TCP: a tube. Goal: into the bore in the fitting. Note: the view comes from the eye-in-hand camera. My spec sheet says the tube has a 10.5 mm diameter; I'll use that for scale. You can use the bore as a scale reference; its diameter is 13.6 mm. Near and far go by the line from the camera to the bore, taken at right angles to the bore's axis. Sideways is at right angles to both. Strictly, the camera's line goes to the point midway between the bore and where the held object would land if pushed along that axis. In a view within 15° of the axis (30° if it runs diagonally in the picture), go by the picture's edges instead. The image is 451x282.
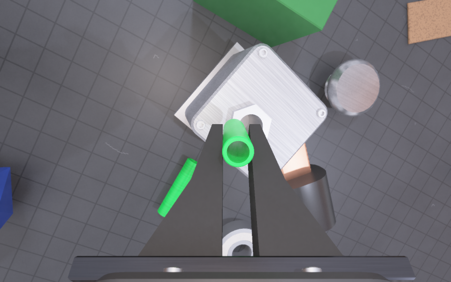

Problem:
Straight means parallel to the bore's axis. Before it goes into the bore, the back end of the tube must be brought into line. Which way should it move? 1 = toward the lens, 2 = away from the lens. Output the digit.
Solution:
2
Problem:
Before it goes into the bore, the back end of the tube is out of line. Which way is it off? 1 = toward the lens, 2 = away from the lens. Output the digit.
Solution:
1
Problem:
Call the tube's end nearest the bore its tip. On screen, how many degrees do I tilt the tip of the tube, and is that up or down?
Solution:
5.8°, down
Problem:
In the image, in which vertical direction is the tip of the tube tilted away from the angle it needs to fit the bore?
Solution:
Up
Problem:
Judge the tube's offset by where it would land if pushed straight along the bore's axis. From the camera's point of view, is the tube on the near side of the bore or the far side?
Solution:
The near side.
